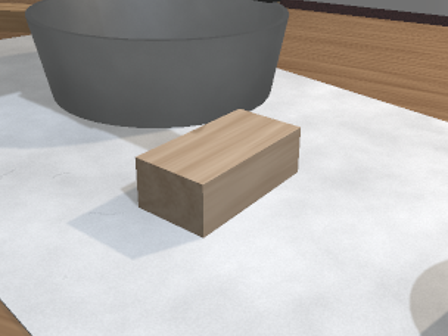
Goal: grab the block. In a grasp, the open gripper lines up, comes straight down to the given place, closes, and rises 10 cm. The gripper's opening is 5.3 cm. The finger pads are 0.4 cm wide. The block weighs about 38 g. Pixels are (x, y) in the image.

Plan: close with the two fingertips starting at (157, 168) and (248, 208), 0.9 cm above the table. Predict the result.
It's held firmly, and lifts cleanly.
